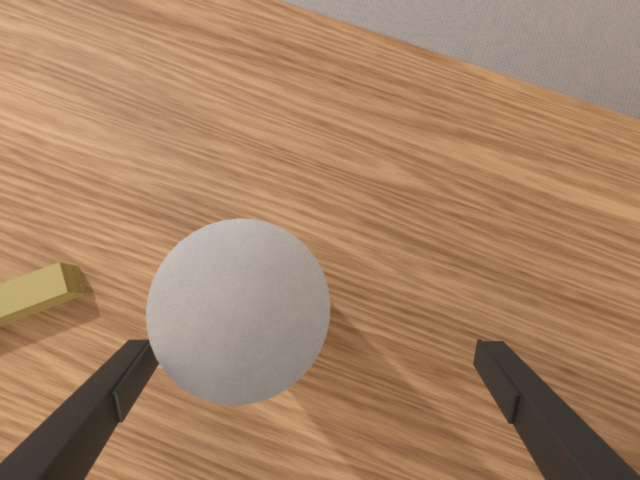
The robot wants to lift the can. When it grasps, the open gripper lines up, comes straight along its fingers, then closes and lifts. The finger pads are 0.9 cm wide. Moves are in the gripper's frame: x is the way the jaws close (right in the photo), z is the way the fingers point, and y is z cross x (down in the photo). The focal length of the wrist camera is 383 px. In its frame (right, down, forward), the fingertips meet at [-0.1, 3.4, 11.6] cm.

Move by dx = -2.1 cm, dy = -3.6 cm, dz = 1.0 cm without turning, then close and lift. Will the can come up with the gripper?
No.
